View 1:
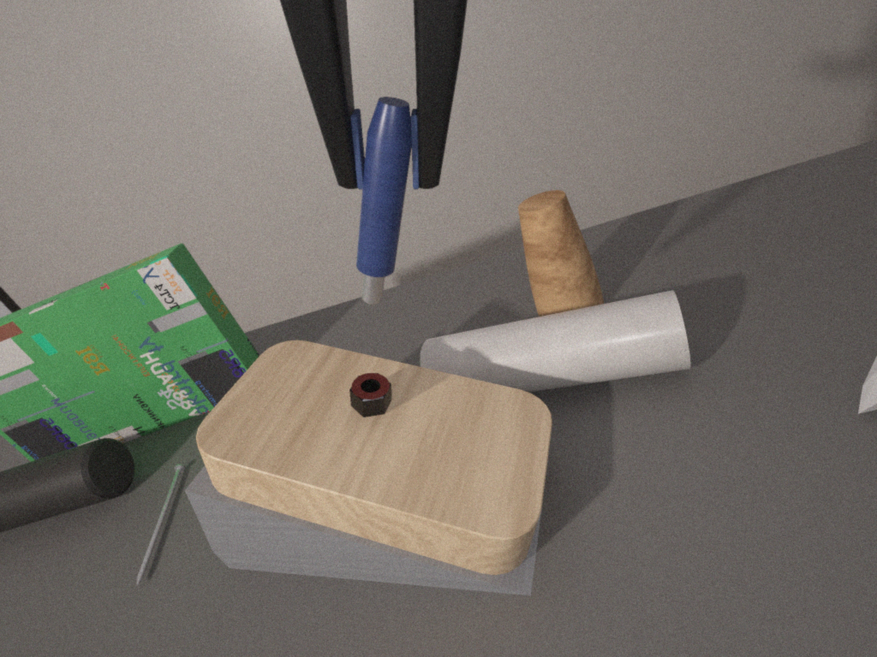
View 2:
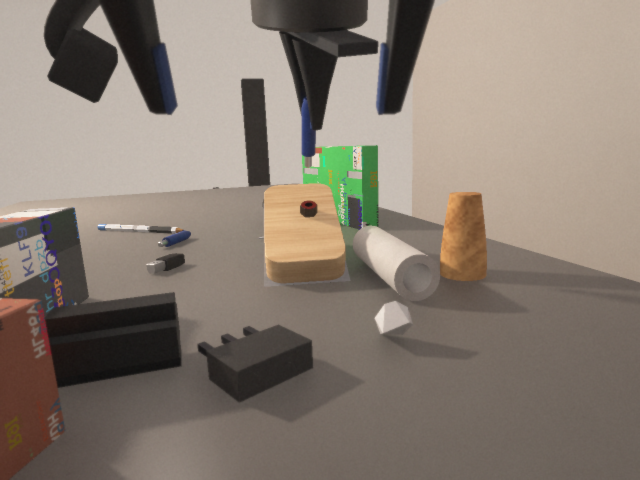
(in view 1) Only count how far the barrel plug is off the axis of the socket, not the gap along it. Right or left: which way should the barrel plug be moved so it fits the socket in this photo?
left

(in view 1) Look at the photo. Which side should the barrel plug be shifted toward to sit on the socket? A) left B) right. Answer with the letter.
A

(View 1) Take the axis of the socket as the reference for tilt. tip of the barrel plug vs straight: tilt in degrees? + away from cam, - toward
+2°

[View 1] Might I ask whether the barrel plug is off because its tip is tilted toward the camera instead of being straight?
No

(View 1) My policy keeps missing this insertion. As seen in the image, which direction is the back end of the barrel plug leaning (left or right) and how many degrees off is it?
Right, 7 degrees

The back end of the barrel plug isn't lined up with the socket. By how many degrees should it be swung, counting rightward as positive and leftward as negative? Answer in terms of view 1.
-7°

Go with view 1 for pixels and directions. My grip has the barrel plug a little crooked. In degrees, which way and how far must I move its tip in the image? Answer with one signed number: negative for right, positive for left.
-7°

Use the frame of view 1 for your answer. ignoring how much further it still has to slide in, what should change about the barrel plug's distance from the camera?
make it farther

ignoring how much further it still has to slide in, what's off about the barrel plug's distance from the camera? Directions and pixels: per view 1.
it's too close
